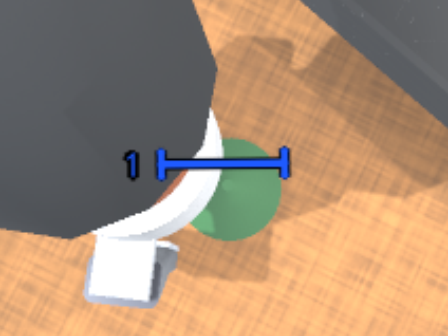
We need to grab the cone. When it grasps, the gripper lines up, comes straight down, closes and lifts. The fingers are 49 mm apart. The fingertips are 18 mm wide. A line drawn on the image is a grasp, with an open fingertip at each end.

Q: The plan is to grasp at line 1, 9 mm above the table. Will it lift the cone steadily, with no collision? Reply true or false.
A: false
